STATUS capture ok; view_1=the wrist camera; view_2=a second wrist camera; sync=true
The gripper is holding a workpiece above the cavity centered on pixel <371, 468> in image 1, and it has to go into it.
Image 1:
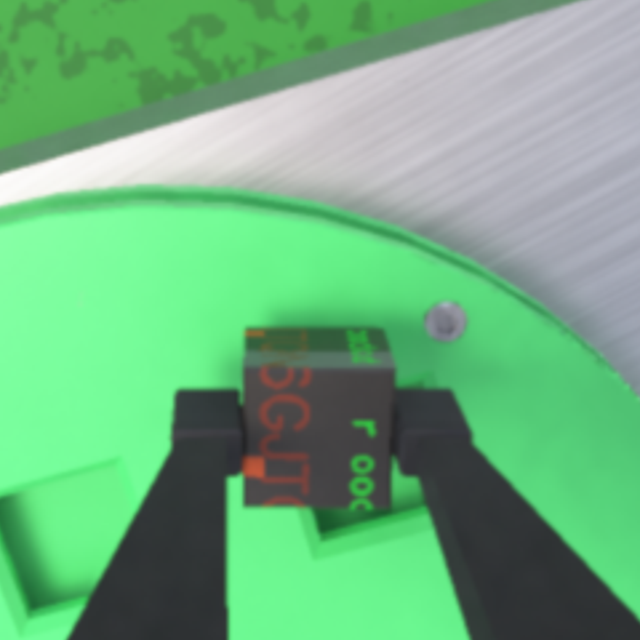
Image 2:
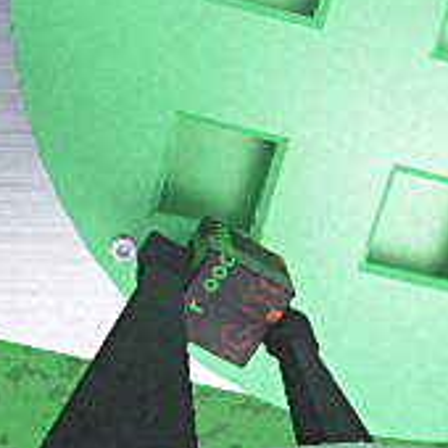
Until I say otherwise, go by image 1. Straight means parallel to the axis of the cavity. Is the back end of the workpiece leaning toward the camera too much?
Yes
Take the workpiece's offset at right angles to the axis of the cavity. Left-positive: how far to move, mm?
-6.4 mm
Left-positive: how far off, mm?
6.4 mm
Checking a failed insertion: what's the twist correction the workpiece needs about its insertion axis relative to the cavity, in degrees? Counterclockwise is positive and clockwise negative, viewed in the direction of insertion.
17°
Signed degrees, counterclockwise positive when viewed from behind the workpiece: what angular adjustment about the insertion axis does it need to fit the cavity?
+17
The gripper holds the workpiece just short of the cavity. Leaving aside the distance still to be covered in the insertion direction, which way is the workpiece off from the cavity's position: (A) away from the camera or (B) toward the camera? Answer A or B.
B
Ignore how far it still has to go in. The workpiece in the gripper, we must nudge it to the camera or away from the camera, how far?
Away from the camera, 18.5 mm.
